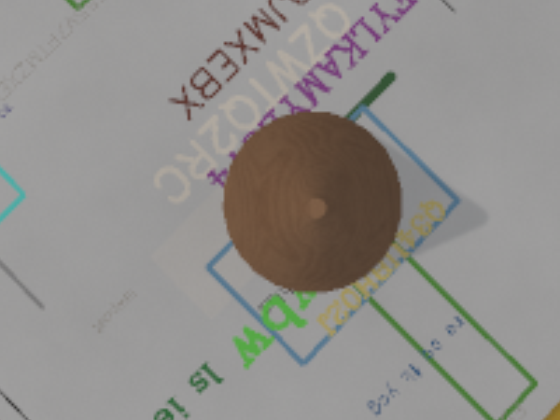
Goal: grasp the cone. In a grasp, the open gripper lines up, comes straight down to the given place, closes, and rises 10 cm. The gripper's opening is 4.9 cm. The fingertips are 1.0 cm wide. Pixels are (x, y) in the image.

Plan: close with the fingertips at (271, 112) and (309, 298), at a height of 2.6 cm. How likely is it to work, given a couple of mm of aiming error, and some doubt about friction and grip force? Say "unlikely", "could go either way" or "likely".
could go either way
